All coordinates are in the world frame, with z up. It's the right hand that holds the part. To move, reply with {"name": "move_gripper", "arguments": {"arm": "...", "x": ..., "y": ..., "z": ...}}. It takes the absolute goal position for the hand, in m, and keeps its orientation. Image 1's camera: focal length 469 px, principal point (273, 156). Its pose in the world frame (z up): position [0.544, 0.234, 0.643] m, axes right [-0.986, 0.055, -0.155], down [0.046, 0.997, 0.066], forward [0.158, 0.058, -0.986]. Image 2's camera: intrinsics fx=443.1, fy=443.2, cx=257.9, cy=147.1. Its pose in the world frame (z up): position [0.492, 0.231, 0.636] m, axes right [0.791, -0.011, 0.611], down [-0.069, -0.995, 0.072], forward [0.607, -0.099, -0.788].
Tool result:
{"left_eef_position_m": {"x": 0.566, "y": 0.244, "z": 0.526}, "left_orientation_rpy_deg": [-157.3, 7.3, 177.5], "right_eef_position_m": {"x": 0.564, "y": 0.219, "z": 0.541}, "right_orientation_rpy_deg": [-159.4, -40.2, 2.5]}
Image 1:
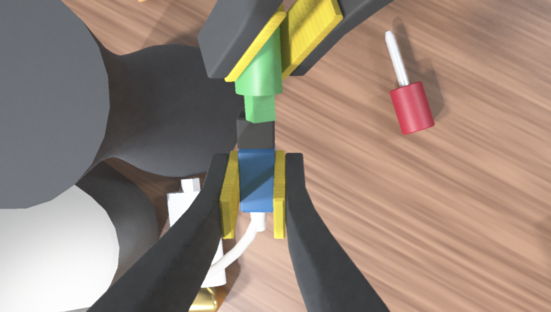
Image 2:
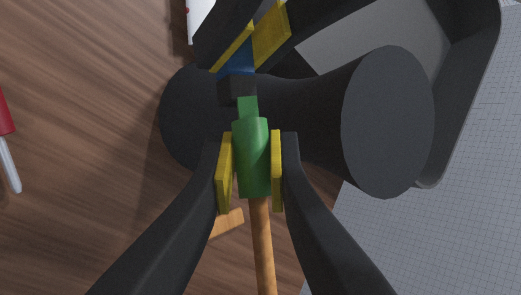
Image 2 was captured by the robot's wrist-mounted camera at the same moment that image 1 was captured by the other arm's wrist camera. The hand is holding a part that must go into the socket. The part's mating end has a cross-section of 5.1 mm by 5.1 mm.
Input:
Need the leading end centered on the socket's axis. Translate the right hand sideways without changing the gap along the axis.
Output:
{"name": "move_gripper", "arguments": {"arm": "right", "x": 0.566, "y": 0.217, "z": 0.534}}
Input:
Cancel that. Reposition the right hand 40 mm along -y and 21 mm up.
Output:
{"name": "move_gripper", "arguments": {"arm": "right", "x": 0.564, "y": 0.179, "z": 0.562}}
